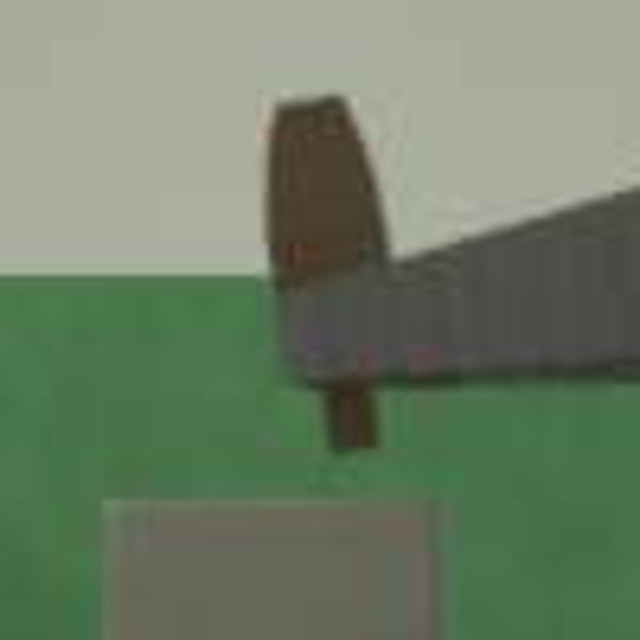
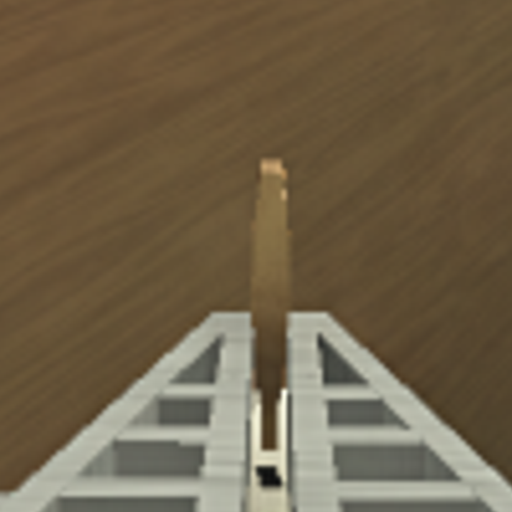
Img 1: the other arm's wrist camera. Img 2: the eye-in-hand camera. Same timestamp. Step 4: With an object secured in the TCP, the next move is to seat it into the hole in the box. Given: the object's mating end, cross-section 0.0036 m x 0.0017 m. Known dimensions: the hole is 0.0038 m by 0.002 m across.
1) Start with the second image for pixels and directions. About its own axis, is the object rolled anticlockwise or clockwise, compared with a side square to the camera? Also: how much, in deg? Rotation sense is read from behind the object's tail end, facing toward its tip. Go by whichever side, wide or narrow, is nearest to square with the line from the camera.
Can't tell exactly from this view: somewhere between 40 deg clockwise and 20 deg anticlockwise. I'd look again from closer, or from another side.

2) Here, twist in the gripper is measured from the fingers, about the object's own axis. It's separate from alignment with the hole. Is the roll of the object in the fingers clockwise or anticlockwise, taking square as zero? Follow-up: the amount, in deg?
Unclear from this view: probably between 19 deg clockwise and 13 deg anticlockwise. A closer look or another angle would help.

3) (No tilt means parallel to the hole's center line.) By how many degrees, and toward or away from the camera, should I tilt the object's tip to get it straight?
7 degrees, away from the camera.

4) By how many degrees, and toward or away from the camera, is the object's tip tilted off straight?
7 degrees, toward the camera.

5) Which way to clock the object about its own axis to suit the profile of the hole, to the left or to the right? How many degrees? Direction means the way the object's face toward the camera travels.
Unclear from this view: somewhere between 5 deg left and 27 deg right. A closer look or another angle would help.
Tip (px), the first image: x=355, y=451
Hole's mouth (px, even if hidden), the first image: x=355, y=503
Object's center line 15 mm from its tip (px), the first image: x=330, y=254
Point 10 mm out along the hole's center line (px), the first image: x=354, y=369
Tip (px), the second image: x=269, y=442
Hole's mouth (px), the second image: x=269, y=477
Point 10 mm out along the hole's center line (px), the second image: x=272, y=384
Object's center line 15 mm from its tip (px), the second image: x=270, y=291
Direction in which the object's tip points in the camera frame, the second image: [-0.01, 0.98, 0.19]
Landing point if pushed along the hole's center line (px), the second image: x=268, y=477
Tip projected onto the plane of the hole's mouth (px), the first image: x=355, y=503
